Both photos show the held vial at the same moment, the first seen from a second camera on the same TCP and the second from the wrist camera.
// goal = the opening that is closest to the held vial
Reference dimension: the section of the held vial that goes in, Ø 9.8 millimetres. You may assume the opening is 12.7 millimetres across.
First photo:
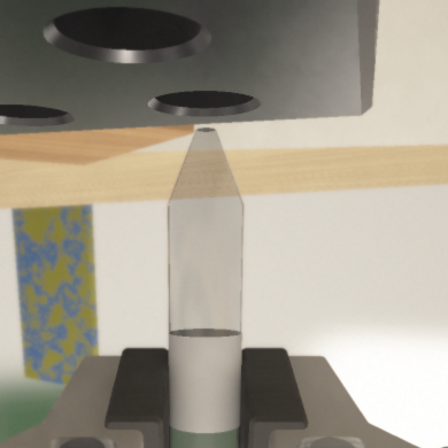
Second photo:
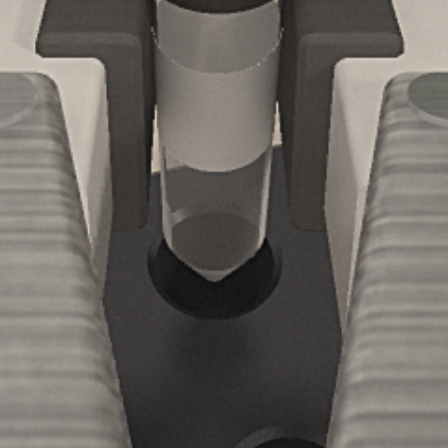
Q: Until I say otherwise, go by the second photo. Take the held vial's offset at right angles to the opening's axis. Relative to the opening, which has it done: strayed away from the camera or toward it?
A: toward
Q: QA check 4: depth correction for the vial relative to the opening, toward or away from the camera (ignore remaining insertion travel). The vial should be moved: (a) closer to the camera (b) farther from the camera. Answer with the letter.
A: b
